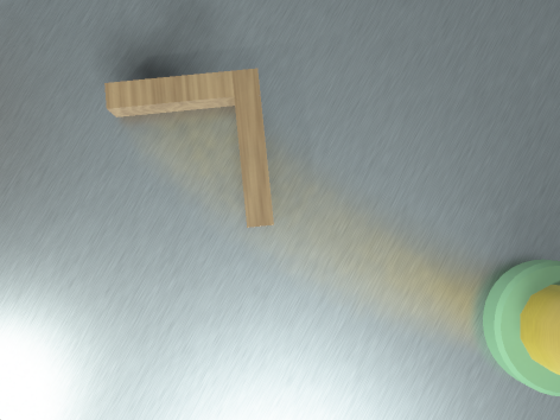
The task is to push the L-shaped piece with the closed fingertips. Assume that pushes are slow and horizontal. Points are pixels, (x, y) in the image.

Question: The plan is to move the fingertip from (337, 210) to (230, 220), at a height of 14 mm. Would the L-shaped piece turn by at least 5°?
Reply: Yes.
